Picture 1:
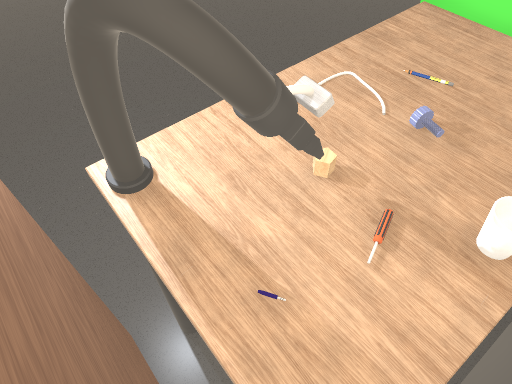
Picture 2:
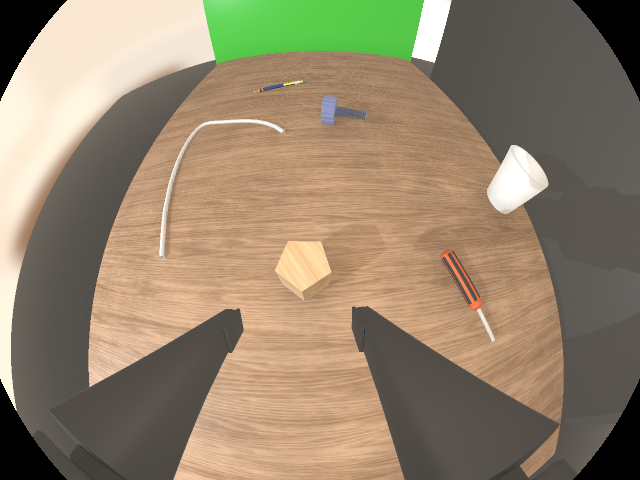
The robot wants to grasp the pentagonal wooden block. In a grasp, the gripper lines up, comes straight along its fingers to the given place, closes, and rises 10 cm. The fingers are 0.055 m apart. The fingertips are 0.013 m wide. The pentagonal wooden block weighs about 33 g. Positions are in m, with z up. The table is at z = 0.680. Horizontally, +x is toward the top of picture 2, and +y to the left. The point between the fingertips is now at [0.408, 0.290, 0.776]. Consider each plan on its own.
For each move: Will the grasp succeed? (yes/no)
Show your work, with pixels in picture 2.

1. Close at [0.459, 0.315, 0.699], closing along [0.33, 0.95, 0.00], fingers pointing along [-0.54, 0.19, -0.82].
Open fingertips: [252, 260] and [307, 280]
Their height above the table: 0.019 m
Way in: a finger hits the pentagonal wooden block at [317, 248].
Answer: no

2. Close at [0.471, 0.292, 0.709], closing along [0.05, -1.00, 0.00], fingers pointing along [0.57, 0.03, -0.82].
Open fingertips: [272, 255] and [335, 253]
Their height above the table: 0.029 m
Way in: clear.
The fingers overlap it by 0.020 m from their tips.
Width at the pads: 0.042 m
Once gripped, the pads press on it about 20° from head-on.
Weight: about 33 g
Center of mass: [304, 270]
The pads can hold that.
Answer: yes

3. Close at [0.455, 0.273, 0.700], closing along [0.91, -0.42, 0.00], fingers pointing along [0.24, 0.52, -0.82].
Open fingertips: [311, 302] and [336, 249]
Their height above the table: 0.020 m
Way in: clear.
The fingers overlap it by 0.019 m from their tips.
They meet a corner or a slope.
That's too steep for friction to hold.
Answer: no
